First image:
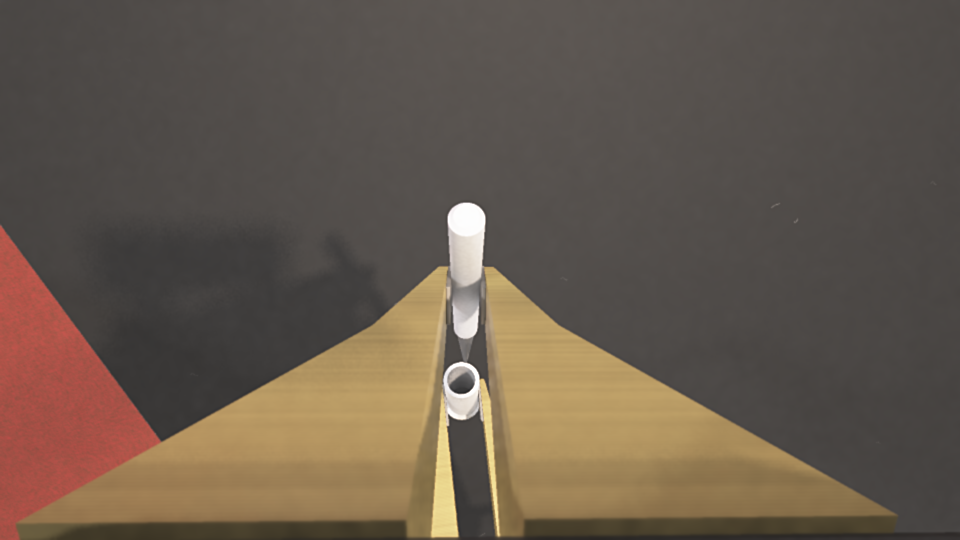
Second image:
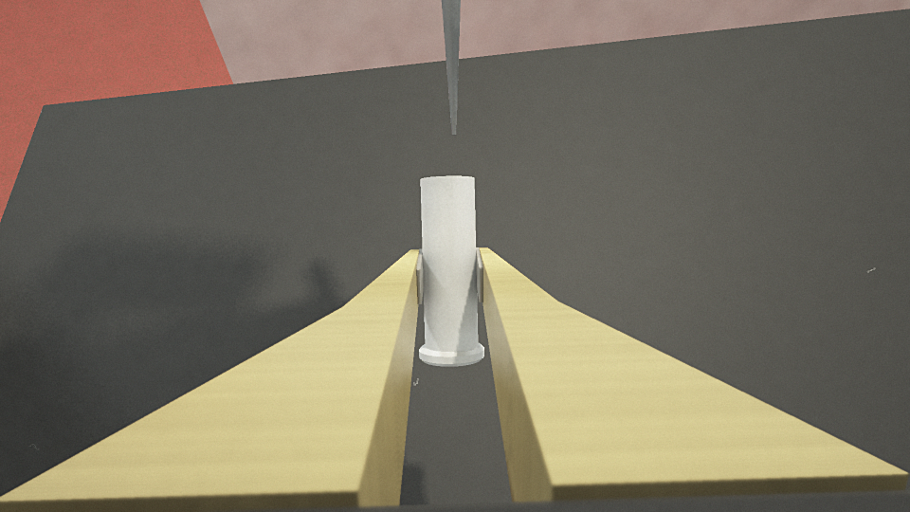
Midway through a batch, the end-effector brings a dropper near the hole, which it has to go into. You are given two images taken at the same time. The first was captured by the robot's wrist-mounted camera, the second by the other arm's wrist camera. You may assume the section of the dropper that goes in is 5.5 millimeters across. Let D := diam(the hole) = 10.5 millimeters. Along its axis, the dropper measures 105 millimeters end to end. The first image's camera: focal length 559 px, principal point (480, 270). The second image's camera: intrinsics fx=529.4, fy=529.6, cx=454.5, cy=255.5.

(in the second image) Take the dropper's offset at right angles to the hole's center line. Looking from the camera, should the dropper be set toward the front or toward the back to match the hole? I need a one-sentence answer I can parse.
It should be set toward the front.

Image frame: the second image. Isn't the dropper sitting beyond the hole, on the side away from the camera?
Yes

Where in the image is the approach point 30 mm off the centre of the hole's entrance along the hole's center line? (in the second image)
(444, 51)

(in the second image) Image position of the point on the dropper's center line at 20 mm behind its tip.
(452, 52)

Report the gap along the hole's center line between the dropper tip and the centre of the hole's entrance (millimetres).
11.1

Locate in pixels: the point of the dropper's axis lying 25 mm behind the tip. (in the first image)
(465, 342)

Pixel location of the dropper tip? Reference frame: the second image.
(454, 134)

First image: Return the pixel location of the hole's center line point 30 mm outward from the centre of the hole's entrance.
(460, 359)

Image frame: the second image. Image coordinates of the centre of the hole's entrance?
(447, 178)

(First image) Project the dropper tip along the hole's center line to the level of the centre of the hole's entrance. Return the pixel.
(465, 369)

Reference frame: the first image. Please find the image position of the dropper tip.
(465, 361)

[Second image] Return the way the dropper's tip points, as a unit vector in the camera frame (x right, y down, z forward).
[0.02, 1.00, 0.05]

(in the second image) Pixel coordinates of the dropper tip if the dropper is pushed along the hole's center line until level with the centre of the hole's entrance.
(455, 180)

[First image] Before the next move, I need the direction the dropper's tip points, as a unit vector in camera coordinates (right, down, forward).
[-0.03, 0.39, 0.92]

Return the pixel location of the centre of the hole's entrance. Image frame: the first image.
(461, 380)

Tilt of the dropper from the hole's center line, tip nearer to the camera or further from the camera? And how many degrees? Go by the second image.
0°
